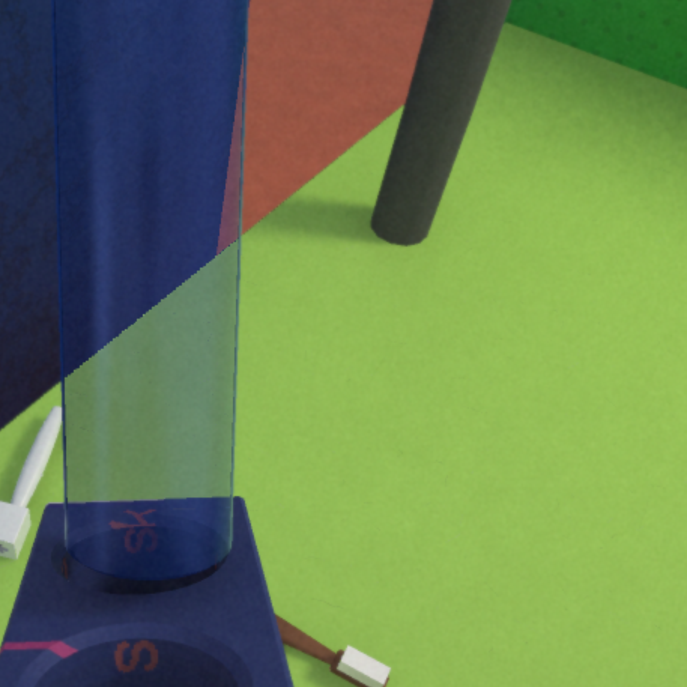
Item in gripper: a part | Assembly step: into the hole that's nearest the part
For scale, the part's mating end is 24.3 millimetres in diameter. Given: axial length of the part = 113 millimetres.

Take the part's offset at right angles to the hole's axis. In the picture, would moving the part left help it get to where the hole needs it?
Yes
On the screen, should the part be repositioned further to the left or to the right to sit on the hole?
It should be repositioned further to the left.
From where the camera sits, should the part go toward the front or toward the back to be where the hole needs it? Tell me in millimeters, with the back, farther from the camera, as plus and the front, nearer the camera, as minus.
+8.7 mm
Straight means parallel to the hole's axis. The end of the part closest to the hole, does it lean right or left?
It leans left.
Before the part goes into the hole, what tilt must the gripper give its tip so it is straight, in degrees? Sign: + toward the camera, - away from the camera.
-2°
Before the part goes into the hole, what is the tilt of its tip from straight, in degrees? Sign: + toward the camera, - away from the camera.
+2°
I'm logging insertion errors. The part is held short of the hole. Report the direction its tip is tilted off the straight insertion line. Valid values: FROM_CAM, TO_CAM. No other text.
TO_CAM
